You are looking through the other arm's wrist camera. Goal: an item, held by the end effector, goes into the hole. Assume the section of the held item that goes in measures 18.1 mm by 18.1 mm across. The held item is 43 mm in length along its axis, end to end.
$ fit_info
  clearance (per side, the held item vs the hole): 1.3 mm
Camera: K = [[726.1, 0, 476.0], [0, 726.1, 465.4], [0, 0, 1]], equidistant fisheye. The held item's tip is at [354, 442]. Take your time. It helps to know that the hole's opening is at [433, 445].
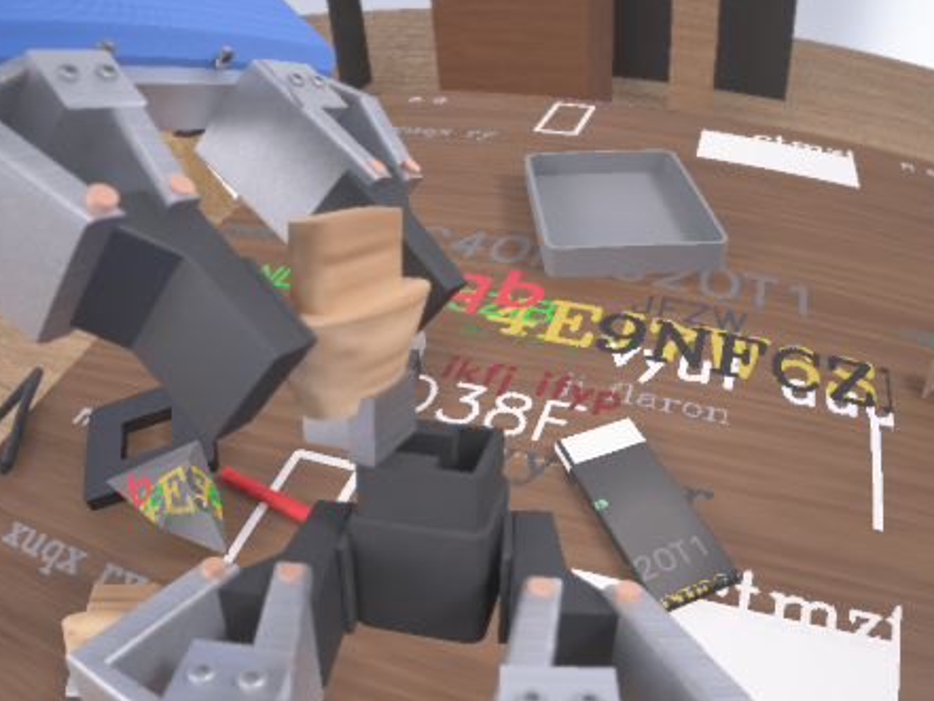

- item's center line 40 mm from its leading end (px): [349, 232]
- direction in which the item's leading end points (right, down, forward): [-0.03, 0.91, 0.42]
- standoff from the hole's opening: 2.3 mm
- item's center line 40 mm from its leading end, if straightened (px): [348, 232]
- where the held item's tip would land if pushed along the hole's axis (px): [354, 453]
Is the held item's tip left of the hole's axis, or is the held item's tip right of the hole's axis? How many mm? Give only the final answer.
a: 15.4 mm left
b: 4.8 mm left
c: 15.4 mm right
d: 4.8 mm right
a
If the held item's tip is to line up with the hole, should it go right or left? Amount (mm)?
right, 15.4 mm
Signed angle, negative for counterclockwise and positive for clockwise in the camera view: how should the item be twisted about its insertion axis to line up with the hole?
-7°
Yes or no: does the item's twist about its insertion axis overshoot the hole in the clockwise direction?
Yes
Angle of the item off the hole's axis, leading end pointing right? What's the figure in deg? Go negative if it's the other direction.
0
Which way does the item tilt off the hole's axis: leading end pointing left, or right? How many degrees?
0°
